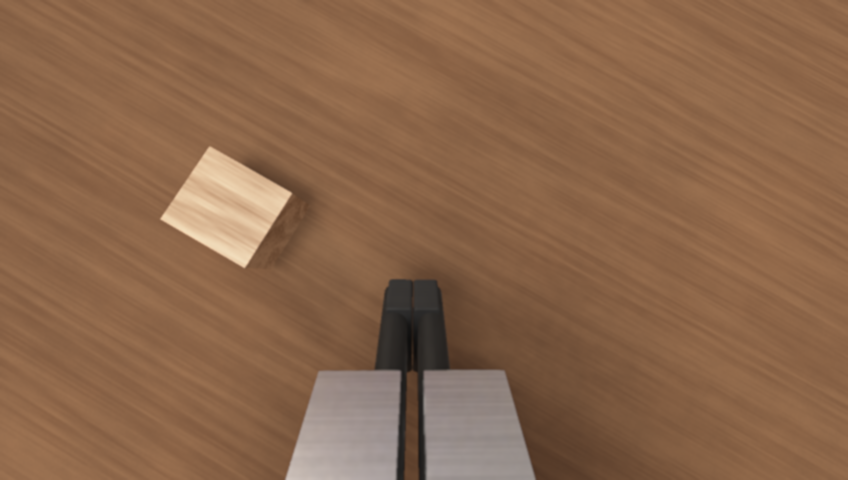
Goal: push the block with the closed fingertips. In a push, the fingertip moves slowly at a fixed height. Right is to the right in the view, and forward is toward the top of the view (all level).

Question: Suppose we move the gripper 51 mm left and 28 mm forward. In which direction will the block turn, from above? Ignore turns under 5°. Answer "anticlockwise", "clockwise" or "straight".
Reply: straight

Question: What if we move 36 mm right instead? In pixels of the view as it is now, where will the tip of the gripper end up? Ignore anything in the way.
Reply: [517, 310]

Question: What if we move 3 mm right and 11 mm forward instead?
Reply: [420, 278]

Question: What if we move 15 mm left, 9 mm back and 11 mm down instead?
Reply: [372, 330]

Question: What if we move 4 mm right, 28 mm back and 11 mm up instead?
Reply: [425, 409]

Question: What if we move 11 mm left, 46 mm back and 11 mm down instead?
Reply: [382, 438]

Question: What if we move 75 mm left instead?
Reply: [190, 311]
